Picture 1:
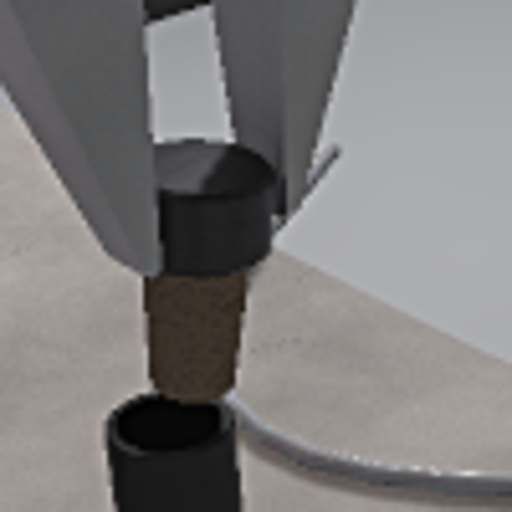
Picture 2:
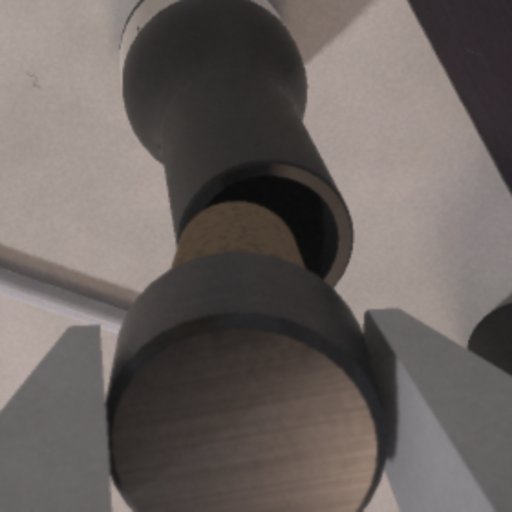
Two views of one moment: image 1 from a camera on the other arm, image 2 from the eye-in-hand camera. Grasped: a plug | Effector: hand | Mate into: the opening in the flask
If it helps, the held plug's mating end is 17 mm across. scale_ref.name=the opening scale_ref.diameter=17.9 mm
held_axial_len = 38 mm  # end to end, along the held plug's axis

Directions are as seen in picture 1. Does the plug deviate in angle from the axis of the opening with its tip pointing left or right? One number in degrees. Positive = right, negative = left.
-7
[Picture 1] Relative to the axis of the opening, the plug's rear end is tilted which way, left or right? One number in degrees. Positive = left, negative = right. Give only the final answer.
-7
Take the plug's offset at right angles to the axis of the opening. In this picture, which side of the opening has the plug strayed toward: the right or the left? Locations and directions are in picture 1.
It has strayed toward the right.
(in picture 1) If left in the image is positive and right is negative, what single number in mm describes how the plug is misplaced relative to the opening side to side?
-4.6 mm
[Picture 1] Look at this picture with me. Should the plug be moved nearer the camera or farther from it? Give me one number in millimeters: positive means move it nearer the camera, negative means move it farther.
+0.9 mm
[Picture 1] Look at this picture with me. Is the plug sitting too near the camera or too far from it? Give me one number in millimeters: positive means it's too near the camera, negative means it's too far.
-0.9 mm
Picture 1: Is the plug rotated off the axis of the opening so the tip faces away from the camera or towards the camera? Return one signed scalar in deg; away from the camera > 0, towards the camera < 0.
-1
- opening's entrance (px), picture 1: [168, 422]
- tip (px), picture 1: [192, 380]
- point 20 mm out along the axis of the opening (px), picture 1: [156, 315]
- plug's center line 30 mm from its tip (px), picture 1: [198, 212]
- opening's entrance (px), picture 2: [265, 243]
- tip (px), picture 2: [237, 257]
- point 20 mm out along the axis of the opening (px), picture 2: [293, 328]
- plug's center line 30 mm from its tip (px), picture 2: [241, 397]
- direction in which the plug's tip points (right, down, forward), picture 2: [0.11, -0.26, 0.96]
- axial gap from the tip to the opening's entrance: 6.9 mm
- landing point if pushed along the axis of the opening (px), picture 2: [230, 231]
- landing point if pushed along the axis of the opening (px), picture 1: [196, 416]
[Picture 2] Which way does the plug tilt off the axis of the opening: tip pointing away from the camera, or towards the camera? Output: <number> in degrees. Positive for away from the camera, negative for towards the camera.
4
